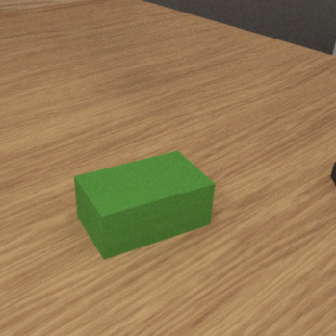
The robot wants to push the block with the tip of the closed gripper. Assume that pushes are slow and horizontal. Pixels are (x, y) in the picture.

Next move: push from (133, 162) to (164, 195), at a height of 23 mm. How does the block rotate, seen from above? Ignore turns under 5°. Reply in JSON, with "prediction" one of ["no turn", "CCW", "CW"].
{"prediction": "CW"}
